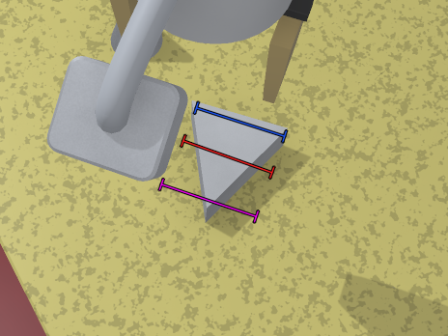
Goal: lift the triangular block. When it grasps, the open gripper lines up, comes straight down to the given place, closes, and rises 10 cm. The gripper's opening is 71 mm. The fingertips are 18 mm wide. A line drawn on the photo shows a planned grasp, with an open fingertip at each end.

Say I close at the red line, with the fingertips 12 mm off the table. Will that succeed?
Yes
